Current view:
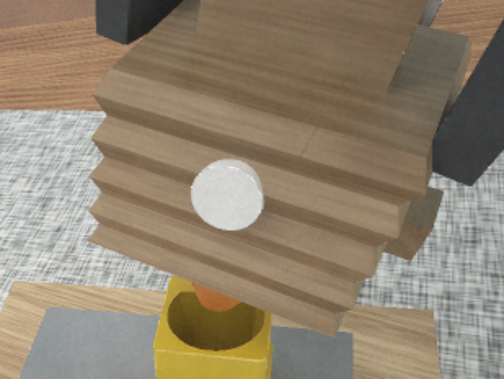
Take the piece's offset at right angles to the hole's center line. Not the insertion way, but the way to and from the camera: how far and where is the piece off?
2.0 mm too far from the camera
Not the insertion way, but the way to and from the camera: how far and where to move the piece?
2.0 mm closer to the camera
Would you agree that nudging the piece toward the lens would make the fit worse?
No
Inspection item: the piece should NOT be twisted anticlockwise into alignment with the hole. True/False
False
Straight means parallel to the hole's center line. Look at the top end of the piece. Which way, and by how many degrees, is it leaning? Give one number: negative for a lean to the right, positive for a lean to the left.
-11°
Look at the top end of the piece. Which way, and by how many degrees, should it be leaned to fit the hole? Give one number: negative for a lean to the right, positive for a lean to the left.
+11°
